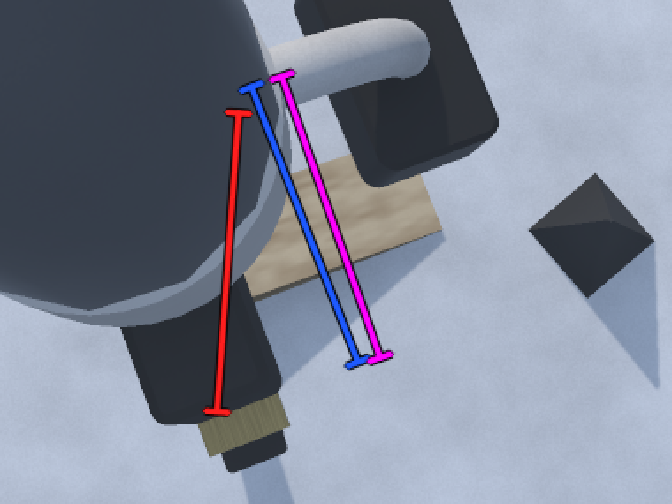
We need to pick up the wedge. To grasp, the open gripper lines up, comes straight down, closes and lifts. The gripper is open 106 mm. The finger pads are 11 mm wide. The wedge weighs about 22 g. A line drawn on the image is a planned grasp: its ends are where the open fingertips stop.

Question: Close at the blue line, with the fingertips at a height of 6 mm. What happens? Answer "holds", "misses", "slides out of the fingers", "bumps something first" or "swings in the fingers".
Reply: holds
